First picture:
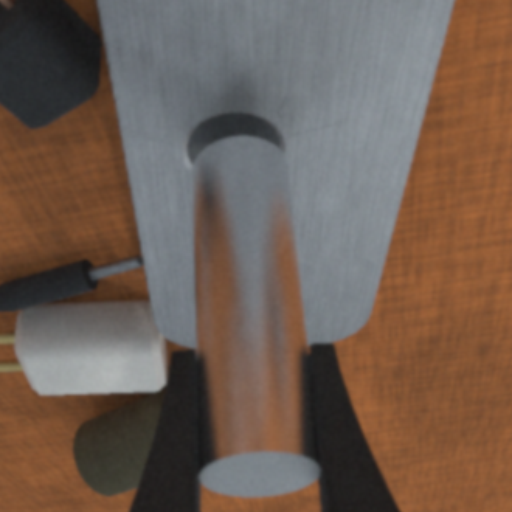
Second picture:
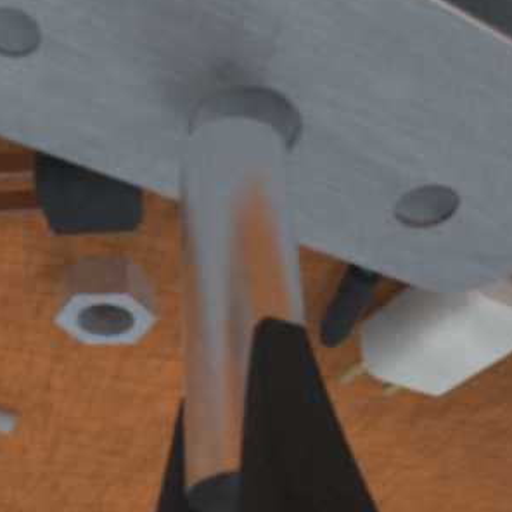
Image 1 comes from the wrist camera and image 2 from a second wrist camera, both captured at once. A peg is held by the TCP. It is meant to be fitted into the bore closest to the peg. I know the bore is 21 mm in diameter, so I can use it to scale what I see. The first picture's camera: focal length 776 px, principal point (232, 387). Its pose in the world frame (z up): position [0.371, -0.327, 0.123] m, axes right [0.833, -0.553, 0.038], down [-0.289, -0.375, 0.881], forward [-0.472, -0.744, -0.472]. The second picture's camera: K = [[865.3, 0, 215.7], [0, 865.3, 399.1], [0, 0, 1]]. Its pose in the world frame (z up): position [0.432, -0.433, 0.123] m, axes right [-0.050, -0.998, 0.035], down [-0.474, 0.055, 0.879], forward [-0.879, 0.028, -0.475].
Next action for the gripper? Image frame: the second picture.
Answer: Shift the peg 2.7 mm right and 3.1 mm farther from the camera. Then push it straight in.
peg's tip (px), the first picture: (240, 172)
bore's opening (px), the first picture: (233, 152)
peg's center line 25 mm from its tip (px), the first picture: (246, 267)
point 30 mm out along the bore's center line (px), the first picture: (239, 259)
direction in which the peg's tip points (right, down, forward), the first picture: [-0.04, -0.88, 0.47]
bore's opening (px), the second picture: (245, 131)
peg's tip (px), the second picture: (232, 158)
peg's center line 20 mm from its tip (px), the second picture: (238, 240)
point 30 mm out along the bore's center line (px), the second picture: (253, 250)
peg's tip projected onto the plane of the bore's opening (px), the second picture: (230, 120)
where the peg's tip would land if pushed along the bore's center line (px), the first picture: (238, 138)
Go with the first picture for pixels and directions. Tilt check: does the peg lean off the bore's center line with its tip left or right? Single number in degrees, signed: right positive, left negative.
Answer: 0
